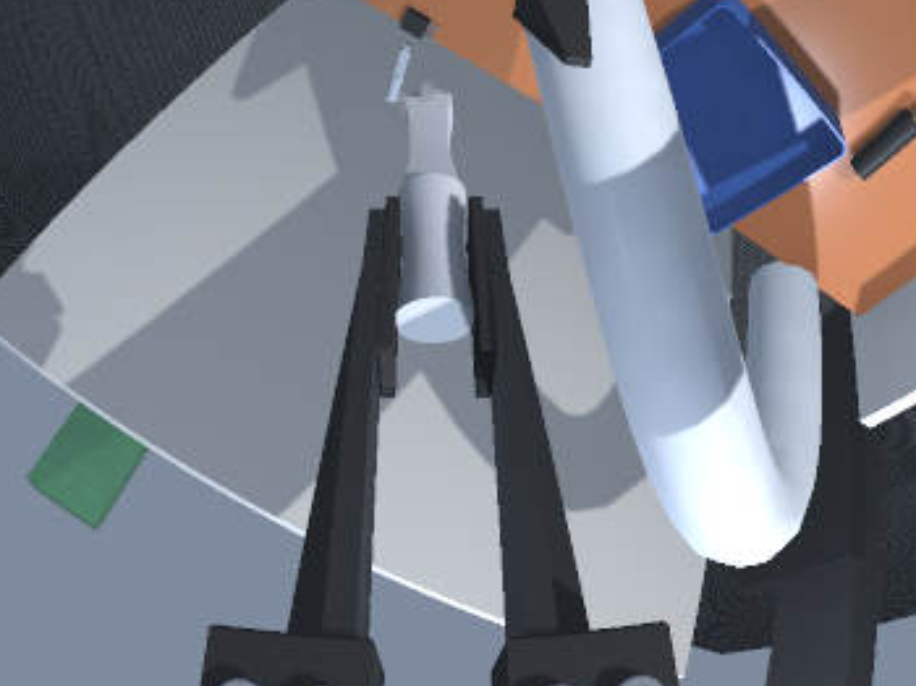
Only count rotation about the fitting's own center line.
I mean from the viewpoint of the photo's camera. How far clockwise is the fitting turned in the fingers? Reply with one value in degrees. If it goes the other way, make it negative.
-6
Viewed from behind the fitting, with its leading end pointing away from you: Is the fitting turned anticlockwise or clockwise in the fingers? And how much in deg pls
anticlockwise, 6°
